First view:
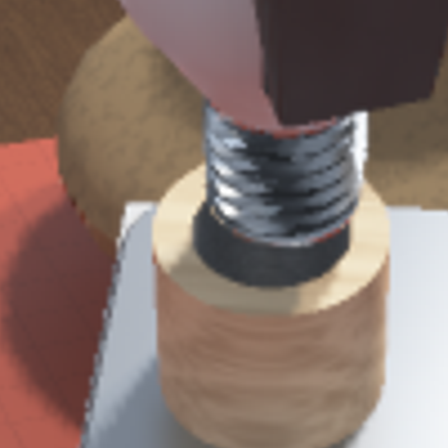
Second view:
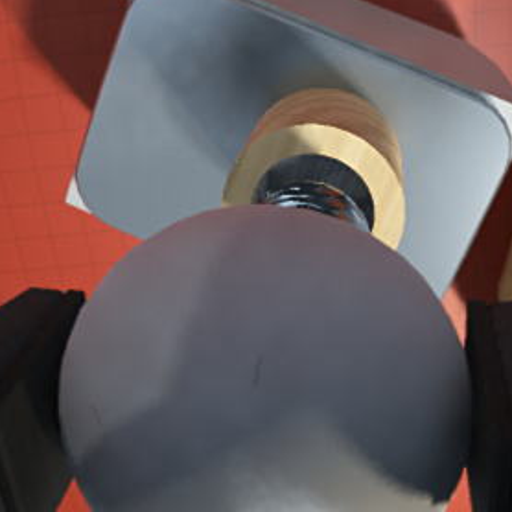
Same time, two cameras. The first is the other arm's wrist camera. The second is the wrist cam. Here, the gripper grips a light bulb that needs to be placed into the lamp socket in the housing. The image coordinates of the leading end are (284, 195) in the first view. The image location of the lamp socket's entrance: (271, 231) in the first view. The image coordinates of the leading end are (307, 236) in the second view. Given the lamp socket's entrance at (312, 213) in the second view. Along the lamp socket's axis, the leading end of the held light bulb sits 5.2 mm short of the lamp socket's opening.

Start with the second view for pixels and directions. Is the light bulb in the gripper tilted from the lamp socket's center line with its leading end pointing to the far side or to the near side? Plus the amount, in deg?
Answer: 0 deg
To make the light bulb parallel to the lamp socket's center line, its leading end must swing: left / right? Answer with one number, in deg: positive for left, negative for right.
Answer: 0
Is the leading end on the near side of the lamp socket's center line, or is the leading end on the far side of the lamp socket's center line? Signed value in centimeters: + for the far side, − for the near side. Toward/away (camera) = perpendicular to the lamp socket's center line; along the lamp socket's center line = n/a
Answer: +0.1
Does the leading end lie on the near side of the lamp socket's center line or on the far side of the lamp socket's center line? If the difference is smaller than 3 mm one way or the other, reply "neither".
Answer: neither
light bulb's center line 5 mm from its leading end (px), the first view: (284, 160)
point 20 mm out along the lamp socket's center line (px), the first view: (270, 91)
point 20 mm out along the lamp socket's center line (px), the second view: (297, 276)
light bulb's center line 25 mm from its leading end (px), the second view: (284, 331)
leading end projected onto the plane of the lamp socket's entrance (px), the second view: (310, 222)
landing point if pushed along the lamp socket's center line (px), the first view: (284, 229)
